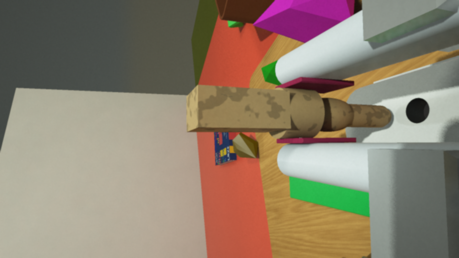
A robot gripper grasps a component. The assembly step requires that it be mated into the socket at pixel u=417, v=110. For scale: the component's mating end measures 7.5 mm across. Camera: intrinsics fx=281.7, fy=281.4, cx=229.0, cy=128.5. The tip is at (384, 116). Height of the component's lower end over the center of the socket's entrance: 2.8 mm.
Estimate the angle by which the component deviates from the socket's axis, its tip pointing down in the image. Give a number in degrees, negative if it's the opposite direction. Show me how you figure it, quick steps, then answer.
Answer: Tip at (384, 116)
50 mm back along its center line: (247, 112)
If it were straight, that would be at (245, 113)
The difference has a component of 1.0 px up in the image
At about 3.55 px/mm, that's 1.0 / 3.55 = 0.3 mm
Its rear end leans asin(0.3 / 50) = 0° that way
Answer: 0

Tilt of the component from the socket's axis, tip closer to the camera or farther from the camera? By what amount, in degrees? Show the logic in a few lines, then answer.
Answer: If it were straight, the component would be seen about 44° from end-on
It's seen about 42° from end-on
Its rear end leans 44 - 42 = 2° closer to the camera, so its tip points farther from the camera
Answer: farther, 2 degrees

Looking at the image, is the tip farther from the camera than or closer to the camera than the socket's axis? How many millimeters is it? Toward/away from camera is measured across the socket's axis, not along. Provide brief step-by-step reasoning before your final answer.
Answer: Tip at (384, 116), socket at (417, 110)
Gap along the axis ≈ 2.8 mm
Pushed straight in, it lands at (390, 116)
Its miss has a component of 25.7 px farther from the camera
Scale that way ≈ 2.72 px/mm
Offset = 25.7 / 2.72 = 9.4 mm
Answer: farther, 9.4 mm

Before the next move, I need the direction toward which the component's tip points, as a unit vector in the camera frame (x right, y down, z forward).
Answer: [0.94, 0.01, 0.33]

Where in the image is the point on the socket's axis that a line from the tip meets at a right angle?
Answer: (410, 110)

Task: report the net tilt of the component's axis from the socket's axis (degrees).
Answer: 2 degrees
